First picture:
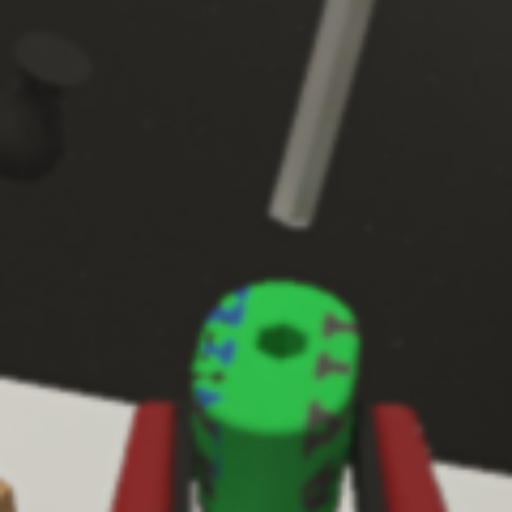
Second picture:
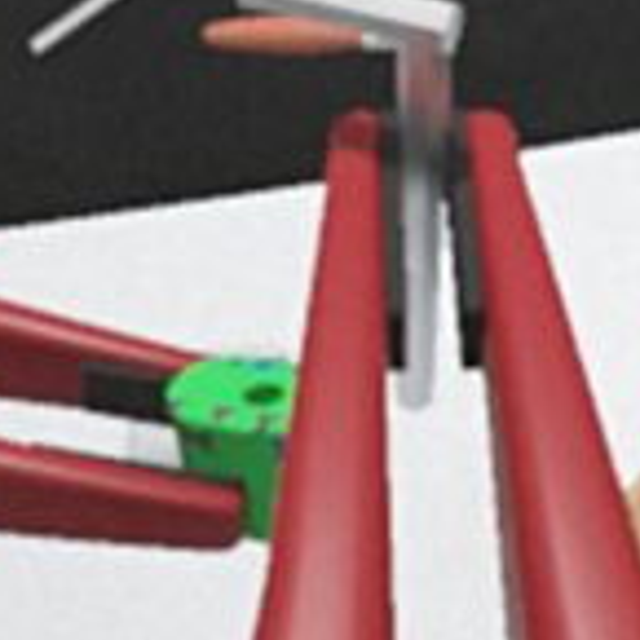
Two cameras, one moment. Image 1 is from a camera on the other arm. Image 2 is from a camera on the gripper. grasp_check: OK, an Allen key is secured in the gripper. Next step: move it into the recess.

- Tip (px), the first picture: (290, 216)
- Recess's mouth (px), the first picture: (282, 339)
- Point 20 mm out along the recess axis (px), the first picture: (287, 180)
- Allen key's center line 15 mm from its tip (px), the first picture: (324, 96)
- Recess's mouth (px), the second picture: (263, 393)
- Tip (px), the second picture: (413, 398)
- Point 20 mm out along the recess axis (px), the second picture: (238, 253)
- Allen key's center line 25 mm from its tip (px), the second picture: (419, 247)
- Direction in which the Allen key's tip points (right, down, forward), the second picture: [0.00, 0.83, 0.55]
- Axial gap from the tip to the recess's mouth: 1 mm
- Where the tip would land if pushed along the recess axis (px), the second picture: (414, 405)
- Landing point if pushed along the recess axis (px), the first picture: (290, 223)
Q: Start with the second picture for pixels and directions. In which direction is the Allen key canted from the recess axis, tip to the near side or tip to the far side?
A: Far side
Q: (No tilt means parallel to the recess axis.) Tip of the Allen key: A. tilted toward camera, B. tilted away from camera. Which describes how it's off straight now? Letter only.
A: B
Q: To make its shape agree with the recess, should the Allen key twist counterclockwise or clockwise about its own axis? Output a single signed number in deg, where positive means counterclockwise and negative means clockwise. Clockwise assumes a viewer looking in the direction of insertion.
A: 2
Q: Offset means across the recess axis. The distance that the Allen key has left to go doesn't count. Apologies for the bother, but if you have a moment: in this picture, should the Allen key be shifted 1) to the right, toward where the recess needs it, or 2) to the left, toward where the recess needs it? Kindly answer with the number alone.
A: 2
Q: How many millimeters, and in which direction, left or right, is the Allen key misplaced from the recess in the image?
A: 18 mm, right
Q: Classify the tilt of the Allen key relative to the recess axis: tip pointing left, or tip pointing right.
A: Left
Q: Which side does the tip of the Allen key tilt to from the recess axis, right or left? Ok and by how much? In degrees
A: 5° left
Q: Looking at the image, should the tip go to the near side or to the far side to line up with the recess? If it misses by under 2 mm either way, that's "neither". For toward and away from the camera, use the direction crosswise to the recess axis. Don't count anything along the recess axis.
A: Far side
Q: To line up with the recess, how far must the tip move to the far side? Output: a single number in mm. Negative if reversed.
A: 7
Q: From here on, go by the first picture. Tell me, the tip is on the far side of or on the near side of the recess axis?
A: Far side
